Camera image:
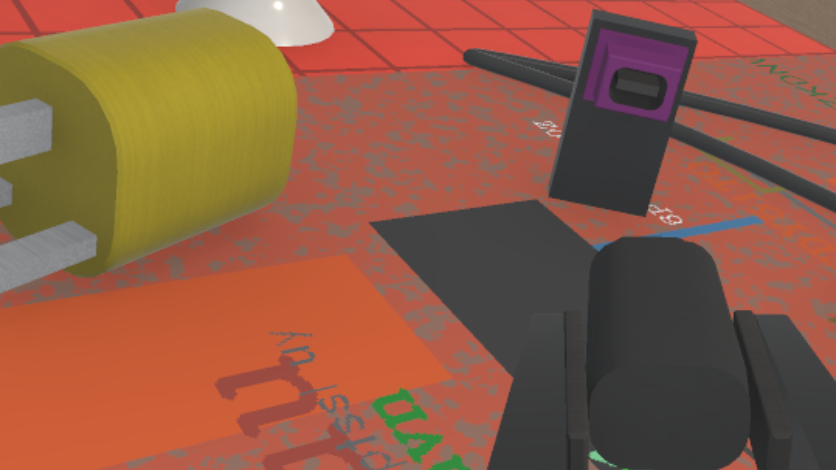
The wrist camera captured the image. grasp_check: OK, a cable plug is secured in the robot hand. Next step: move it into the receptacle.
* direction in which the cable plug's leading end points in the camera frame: [0.05, -0.25, 0.97]
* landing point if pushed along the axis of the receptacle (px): [619, 68]
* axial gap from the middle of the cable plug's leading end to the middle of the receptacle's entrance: 84.0 mm
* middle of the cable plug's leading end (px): [650, 261]
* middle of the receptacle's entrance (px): [637, 89]
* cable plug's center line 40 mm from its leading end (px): [665, 389]
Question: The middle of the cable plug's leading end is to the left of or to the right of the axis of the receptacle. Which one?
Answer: left
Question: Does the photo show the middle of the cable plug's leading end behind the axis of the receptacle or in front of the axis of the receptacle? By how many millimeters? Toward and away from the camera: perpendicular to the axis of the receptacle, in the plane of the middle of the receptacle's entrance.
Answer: in front, 5.6 mm
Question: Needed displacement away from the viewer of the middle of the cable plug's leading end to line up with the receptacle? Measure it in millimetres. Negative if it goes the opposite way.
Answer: 5.6
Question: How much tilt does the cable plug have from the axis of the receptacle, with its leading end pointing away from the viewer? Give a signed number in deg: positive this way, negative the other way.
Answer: 10
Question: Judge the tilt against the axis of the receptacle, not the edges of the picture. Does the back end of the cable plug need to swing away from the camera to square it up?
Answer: Yes
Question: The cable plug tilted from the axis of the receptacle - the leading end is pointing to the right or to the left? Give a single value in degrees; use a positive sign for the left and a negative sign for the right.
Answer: -1
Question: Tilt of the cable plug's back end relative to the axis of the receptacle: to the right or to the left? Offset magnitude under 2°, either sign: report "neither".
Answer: neither
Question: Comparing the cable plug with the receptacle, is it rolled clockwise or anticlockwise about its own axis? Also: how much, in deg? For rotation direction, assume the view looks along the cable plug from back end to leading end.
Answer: anticlockwise, 13°
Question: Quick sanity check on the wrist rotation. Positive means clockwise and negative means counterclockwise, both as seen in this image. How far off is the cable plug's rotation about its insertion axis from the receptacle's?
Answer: -13°
